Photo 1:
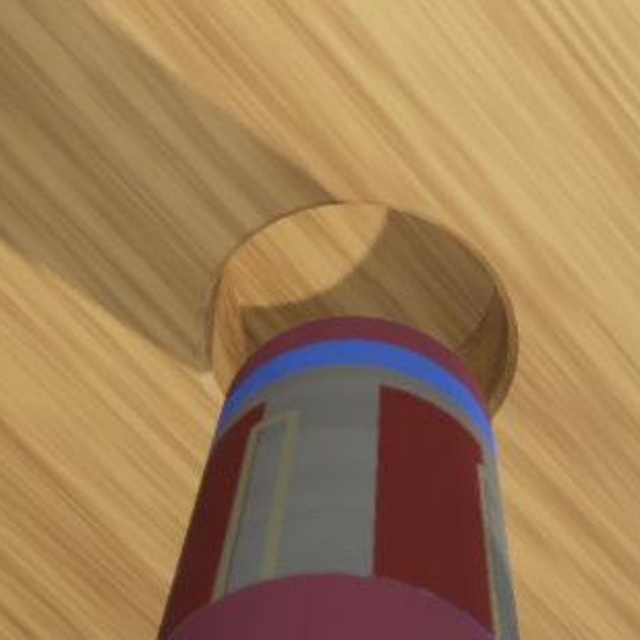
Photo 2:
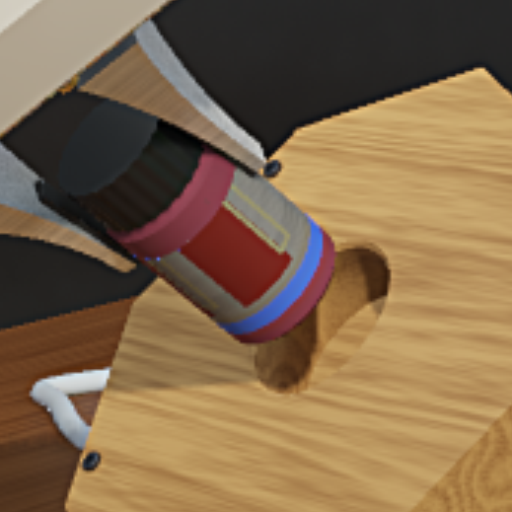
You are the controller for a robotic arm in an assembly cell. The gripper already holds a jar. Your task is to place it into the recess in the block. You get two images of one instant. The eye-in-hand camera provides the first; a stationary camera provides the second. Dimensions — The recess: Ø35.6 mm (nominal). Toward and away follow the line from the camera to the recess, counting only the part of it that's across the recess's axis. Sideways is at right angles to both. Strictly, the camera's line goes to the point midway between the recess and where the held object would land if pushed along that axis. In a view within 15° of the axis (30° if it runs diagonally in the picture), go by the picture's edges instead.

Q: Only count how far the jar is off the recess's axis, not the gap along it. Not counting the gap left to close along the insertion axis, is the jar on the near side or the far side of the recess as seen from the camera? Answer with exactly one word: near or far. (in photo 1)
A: far

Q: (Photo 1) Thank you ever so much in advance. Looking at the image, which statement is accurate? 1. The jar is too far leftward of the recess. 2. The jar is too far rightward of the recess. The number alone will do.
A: 2
